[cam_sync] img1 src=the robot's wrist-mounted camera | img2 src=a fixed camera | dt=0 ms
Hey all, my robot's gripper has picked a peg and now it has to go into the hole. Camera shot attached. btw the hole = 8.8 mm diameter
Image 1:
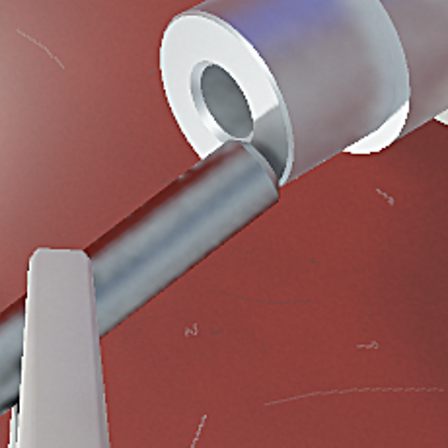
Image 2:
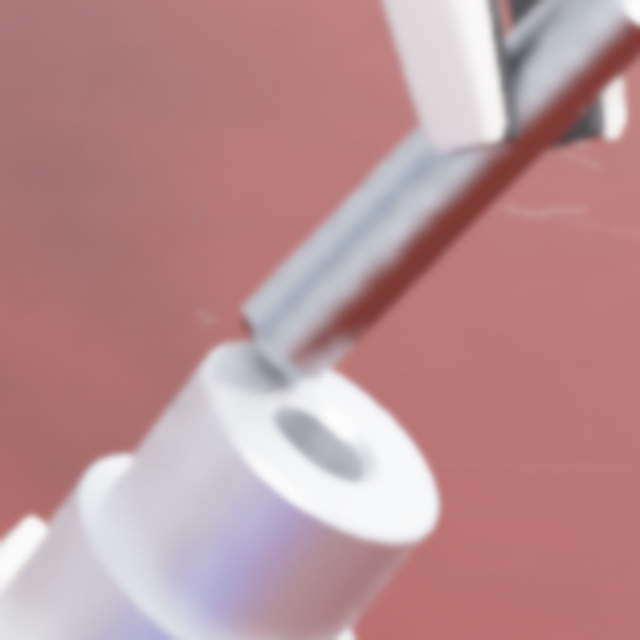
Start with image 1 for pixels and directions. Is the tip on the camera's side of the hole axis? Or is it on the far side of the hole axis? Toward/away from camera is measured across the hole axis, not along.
Camera's side

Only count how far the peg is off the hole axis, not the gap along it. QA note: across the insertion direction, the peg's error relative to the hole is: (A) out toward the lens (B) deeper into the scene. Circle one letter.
A

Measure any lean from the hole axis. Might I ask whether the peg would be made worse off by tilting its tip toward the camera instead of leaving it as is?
Yes

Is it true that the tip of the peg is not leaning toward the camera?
No

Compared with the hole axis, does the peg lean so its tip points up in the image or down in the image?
Up

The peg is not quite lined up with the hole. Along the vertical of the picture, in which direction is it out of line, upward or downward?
Downward

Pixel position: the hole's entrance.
(220, 105)

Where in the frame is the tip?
(260, 164)

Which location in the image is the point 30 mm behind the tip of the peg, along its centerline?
(33, 339)

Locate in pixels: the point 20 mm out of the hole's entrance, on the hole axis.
(71, 185)

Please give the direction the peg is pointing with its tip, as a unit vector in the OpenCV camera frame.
[0.80, -0.59, 0.13]

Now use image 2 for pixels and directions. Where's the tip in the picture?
(271, 353)

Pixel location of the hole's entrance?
(324, 437)

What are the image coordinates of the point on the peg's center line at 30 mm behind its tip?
(542, 78)

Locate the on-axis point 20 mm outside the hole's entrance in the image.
(471, 251)

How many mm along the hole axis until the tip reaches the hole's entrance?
1.1 mm

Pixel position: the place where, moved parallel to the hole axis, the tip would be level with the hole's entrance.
(263, 363)

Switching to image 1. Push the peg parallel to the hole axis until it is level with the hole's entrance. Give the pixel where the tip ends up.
(268, 160)
